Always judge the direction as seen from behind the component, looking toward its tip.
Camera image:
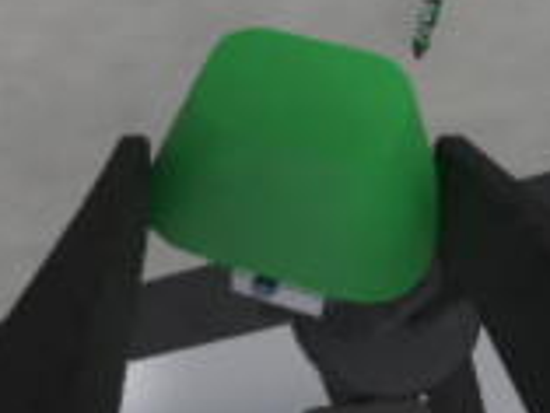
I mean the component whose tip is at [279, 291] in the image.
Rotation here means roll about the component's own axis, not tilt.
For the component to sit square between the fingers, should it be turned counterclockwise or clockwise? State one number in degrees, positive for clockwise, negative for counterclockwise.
-19
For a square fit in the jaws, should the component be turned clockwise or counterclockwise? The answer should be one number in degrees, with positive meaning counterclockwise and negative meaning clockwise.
19
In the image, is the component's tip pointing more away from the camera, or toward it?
Away
